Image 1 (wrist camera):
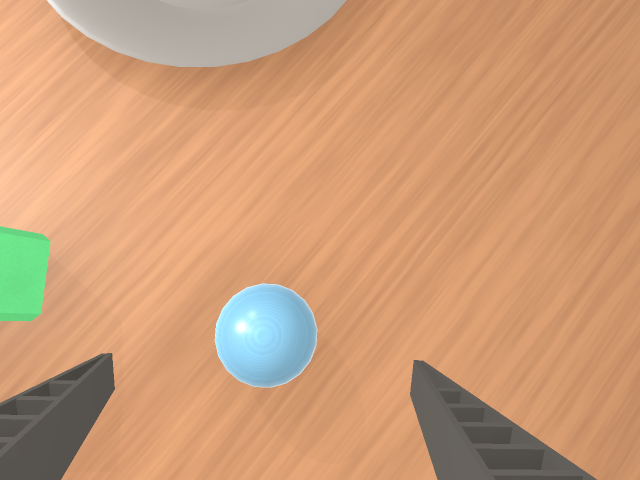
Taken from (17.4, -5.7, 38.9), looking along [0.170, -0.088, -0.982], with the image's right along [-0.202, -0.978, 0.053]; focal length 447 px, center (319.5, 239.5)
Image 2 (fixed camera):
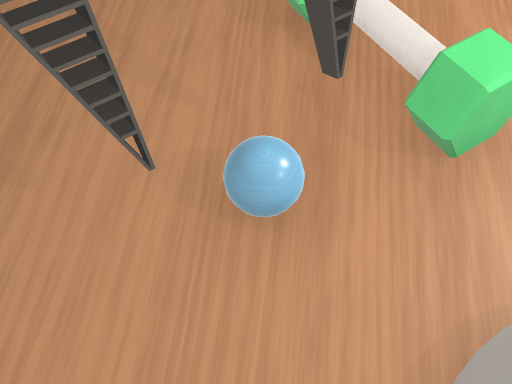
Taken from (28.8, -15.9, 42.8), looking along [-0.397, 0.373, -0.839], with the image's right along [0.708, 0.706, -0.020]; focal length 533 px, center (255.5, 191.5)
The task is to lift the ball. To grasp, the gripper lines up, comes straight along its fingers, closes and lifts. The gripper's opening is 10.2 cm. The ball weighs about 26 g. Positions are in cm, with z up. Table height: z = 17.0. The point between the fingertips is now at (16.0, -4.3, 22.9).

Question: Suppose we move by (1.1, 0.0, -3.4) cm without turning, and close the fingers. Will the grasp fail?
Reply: No.
